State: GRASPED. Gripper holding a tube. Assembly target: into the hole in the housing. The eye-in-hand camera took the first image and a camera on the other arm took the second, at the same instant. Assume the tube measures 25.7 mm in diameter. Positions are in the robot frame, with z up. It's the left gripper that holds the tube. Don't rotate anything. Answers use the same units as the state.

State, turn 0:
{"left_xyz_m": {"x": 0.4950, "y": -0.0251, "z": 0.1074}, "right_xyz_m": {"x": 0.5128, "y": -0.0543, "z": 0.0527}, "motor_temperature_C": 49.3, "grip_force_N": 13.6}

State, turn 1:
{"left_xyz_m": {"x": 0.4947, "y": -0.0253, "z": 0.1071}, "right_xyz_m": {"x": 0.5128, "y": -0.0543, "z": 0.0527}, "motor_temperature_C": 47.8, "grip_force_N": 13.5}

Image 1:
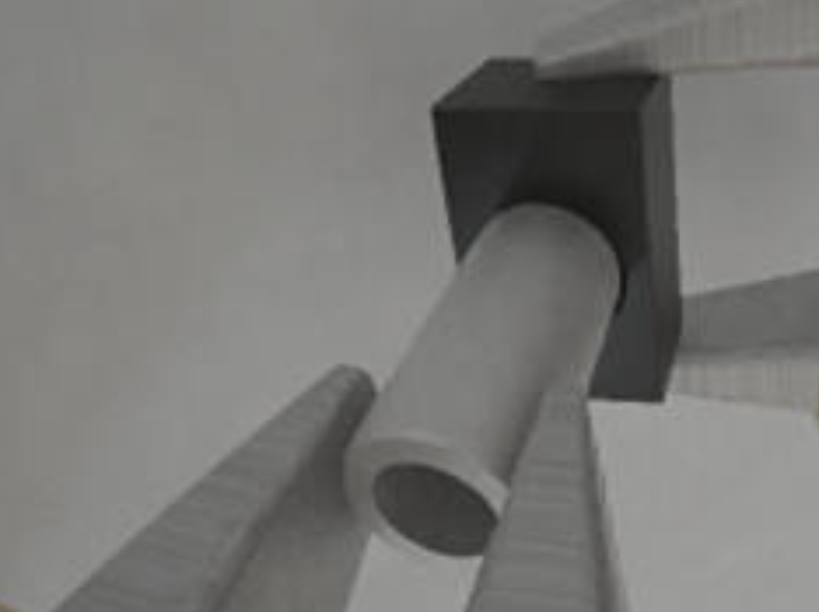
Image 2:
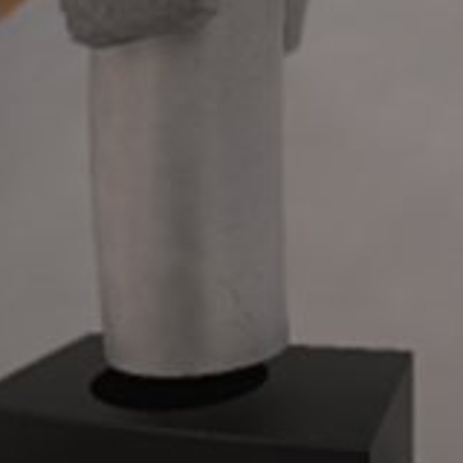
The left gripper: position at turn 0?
{"x": 0.4950, "y": -0.0251, "z": 0.1074}
